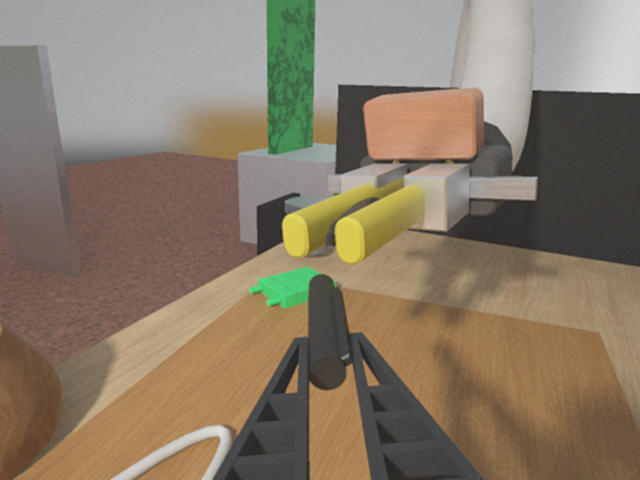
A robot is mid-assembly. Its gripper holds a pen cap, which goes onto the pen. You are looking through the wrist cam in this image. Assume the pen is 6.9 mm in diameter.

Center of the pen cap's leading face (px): [321, 285]
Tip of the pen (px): [327, 243]
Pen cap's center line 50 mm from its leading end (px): [326, 360]
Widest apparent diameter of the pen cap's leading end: 26 px
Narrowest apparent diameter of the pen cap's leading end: 24 px
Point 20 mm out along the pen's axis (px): [310, 260]
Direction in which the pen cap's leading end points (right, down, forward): [-0.03, -0.29, 0.96]
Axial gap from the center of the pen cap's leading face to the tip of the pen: 19 mm
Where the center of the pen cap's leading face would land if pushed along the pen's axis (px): [336, 268]
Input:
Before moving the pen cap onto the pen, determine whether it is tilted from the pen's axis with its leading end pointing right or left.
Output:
Left
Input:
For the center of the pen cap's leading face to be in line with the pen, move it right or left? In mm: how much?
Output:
Left, 4 mm
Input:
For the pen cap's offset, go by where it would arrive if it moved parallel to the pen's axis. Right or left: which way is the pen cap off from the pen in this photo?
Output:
It's off to the right.
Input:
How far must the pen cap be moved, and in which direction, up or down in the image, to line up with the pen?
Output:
10 mm up
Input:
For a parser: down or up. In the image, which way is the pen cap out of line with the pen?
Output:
down
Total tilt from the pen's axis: 20°
